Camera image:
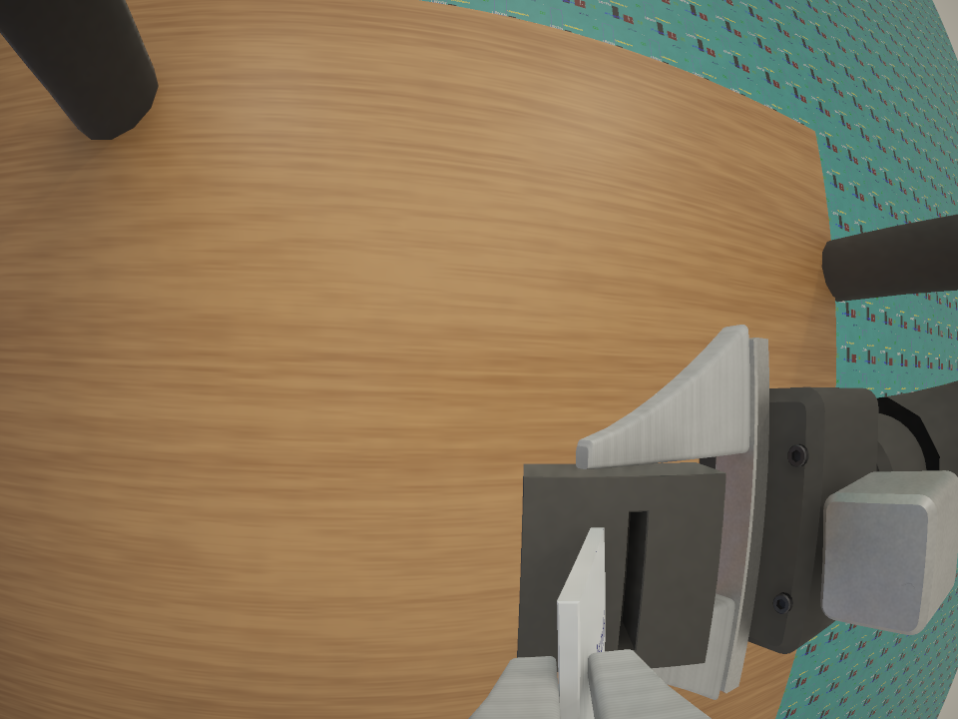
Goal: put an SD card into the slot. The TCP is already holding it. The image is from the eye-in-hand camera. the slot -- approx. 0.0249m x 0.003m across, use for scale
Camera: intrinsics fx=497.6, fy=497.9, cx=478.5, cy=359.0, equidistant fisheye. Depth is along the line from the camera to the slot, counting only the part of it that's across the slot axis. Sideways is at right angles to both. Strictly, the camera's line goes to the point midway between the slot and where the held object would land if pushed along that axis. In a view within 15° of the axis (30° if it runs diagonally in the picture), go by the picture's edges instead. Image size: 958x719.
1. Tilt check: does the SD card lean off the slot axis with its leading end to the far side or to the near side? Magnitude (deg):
7° to the far side

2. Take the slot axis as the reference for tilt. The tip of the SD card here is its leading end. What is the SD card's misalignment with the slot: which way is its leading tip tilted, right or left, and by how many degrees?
Right, 11 degrees

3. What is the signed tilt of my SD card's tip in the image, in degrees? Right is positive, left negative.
11°

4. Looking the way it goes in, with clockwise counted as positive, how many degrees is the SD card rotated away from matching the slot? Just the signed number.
-4

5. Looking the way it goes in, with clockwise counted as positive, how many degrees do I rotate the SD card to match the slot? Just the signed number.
+4

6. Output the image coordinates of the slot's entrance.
[633, 585]

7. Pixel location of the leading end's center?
[598, 600]

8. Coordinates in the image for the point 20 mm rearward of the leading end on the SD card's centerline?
[583, 657]

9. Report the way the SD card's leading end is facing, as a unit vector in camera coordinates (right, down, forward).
[0.31, 0.11, 0.94]

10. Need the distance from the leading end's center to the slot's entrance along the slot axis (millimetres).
3.1

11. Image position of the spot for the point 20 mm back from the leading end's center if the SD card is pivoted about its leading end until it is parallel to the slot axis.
[620, 662]

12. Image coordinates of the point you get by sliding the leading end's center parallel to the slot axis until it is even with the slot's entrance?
[596, 593]
